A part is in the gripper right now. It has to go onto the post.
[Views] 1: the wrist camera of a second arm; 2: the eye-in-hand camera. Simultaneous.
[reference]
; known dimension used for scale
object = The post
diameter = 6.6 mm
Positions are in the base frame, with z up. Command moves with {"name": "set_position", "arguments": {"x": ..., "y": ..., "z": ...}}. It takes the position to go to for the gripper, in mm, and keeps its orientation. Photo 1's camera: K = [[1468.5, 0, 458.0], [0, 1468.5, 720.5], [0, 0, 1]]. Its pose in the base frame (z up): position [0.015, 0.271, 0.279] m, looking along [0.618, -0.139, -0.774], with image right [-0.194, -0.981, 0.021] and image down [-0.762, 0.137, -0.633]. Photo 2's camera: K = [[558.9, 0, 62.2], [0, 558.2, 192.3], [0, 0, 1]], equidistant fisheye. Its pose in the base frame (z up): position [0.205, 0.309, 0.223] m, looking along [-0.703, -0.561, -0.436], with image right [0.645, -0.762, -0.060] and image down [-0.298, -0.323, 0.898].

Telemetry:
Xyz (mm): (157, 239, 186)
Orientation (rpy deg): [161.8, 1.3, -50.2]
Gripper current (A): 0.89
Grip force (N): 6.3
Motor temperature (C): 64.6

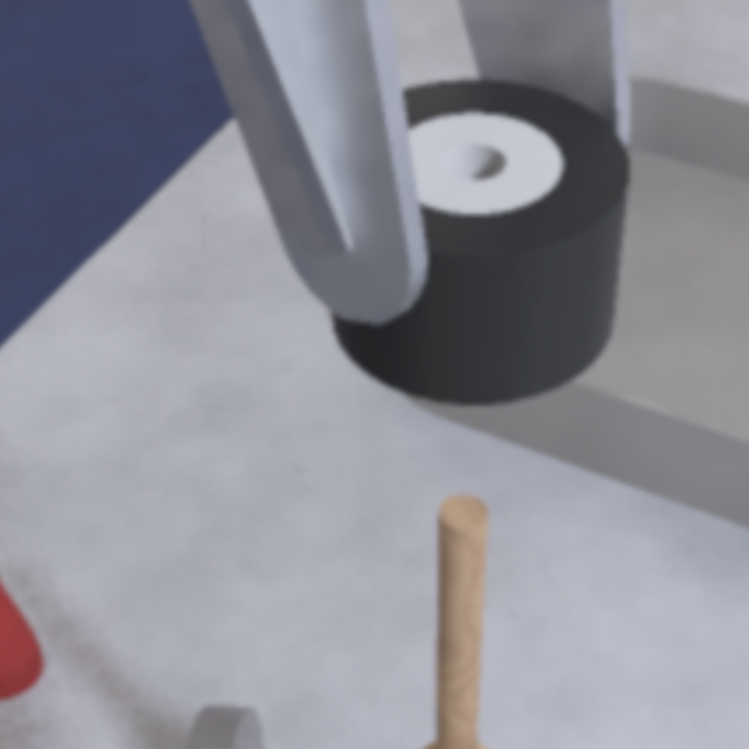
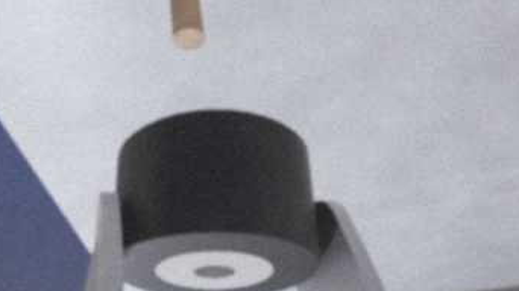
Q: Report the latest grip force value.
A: 6.3 N

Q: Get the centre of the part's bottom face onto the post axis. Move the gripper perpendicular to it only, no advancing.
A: {"name": "set_position", "arguments": {"x": 155, "y": 240, "z": 186}}

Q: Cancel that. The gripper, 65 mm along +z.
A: {"name": "set_position", "arguments": {"x": 157, "y": 239, "z": 251}}
